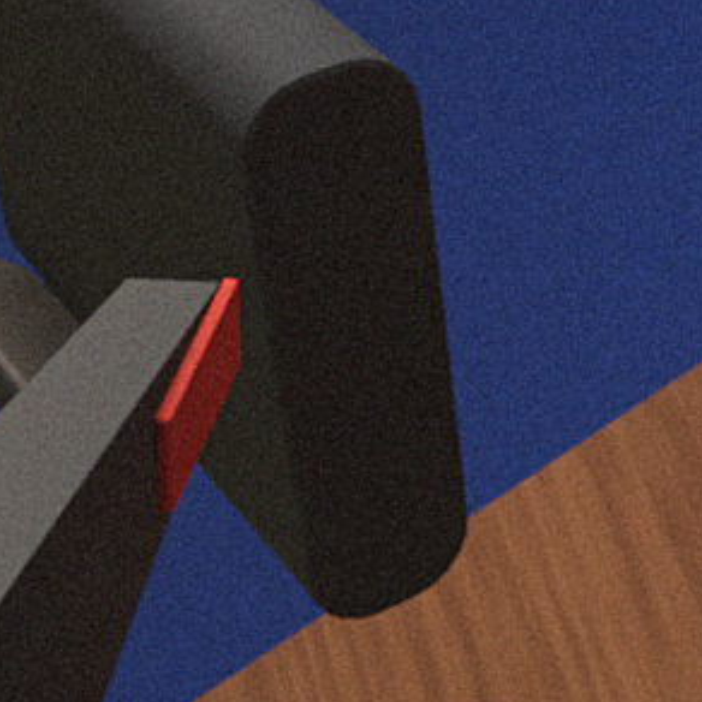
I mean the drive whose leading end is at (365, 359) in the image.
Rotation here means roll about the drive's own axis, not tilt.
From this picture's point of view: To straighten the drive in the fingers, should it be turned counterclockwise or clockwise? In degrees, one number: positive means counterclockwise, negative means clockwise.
-18
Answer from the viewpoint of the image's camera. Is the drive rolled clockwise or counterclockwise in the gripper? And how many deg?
Counterclockwise, 18°
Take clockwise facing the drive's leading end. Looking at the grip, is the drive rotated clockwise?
No
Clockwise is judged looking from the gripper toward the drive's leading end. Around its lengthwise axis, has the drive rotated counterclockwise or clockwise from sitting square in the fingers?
Clockwise
